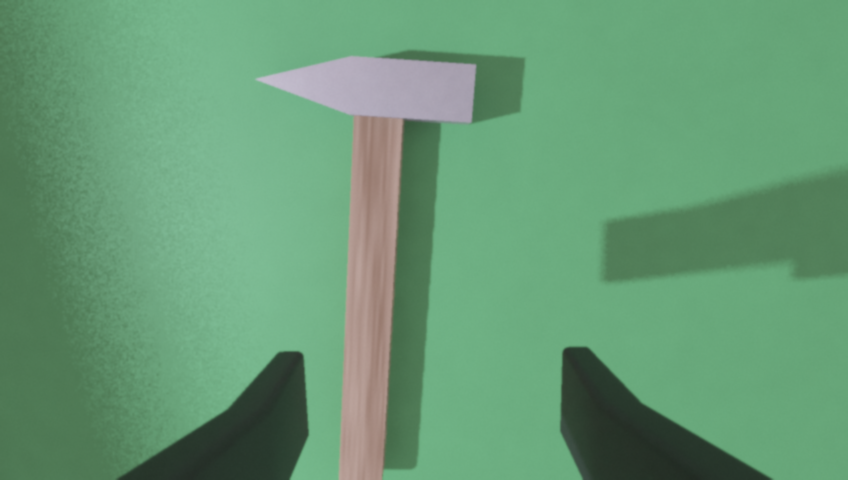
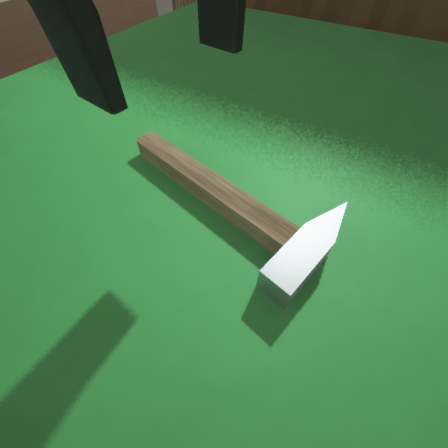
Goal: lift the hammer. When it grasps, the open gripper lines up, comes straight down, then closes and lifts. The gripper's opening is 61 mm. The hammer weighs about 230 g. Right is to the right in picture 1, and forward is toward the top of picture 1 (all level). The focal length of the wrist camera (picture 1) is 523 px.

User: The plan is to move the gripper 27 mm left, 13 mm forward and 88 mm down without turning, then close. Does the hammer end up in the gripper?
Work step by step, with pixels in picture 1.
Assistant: Open fingertips: [287, 263] and [439, 261]
Their height above the table: 11 mm
Way in: clear.
The fingers overlap it by 4 mm from their tips.
Width at the pads: 20 mm
Once gripped, the pads press on it head-on.
Weight: about 230 g
Center of mass: [385, 118], 57 mm horizontally from the middle of where it's gripped
The pads can hold that.
Answer: Yes.

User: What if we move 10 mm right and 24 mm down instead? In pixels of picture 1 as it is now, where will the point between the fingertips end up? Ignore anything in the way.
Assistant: [467, 355]

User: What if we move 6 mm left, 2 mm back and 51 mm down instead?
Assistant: [413, 328]

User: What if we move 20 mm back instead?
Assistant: [433, 472]

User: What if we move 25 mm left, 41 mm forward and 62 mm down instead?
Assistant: [359, 197]

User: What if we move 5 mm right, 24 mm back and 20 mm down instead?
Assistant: [450, 439]

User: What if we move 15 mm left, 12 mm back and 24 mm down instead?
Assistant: [380, 395]

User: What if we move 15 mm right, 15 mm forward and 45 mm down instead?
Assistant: [478, 284]

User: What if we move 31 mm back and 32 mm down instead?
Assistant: [432, 437]
